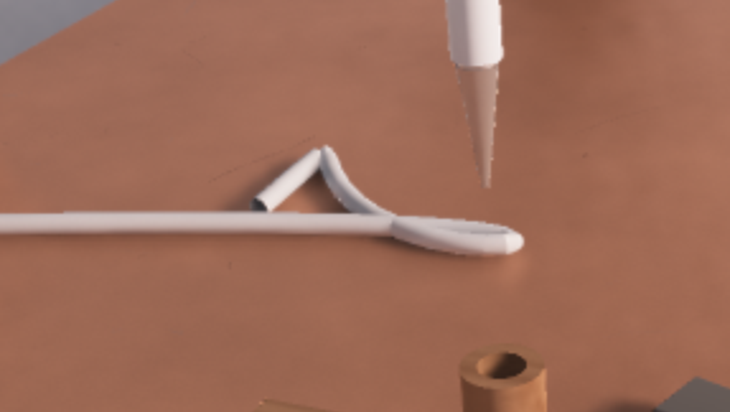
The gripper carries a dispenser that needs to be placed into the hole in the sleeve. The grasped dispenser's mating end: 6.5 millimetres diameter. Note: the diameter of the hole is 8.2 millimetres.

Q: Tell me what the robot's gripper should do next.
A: It's lined up and straight, so push it straight in.
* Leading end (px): (485, 186)
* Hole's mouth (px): (501, 365)
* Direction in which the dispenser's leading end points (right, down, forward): [0.00, 0.82, 0.58]
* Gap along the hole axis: 32.0 mm
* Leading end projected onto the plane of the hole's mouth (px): (498, 364)
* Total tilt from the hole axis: 0°
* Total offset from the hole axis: 0.6 mm
